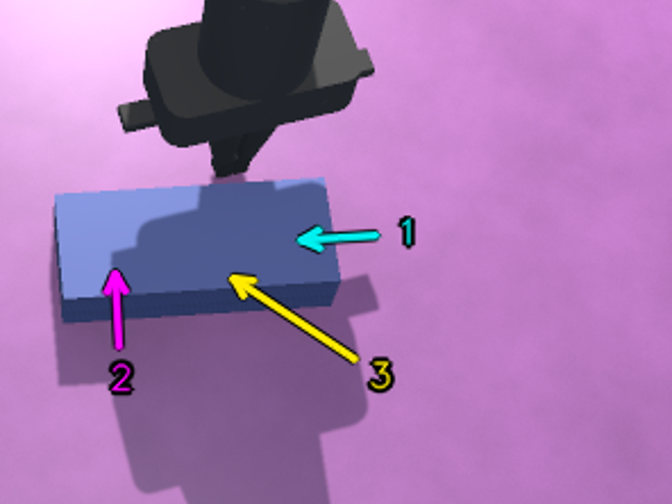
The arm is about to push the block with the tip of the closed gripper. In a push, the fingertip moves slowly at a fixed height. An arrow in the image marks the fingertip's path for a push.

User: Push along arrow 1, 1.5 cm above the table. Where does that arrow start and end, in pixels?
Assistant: From [375, 235] to [301, 240]

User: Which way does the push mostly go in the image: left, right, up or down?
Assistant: left

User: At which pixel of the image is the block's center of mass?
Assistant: [193, 250]

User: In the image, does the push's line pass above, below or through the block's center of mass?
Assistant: Through it

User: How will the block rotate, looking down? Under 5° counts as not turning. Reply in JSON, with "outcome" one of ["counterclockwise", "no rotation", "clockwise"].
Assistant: {"outcome": "no rotation"}
